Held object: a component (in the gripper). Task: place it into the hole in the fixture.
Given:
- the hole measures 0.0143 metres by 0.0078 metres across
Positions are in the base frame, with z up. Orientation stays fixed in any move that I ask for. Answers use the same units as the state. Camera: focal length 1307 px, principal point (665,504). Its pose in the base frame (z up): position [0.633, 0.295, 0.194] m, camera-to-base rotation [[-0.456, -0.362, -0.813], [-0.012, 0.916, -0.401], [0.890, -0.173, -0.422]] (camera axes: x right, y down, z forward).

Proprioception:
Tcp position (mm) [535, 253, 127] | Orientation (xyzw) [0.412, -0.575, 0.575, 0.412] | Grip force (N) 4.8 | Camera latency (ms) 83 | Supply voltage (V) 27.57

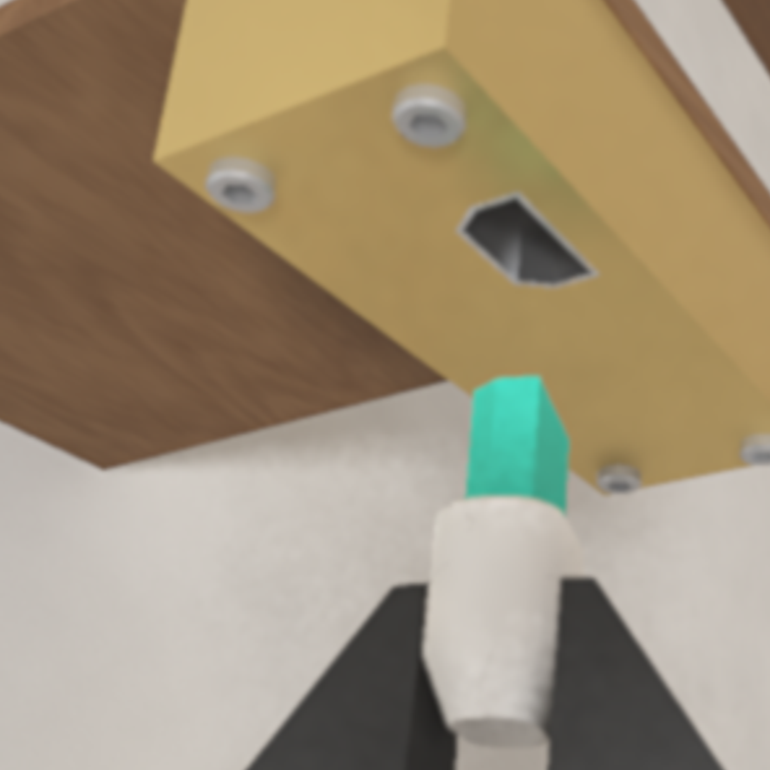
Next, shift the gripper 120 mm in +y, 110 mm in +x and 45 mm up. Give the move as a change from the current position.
[110, 120, 45]
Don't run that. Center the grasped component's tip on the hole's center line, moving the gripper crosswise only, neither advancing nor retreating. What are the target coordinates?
[542, 253, 131]
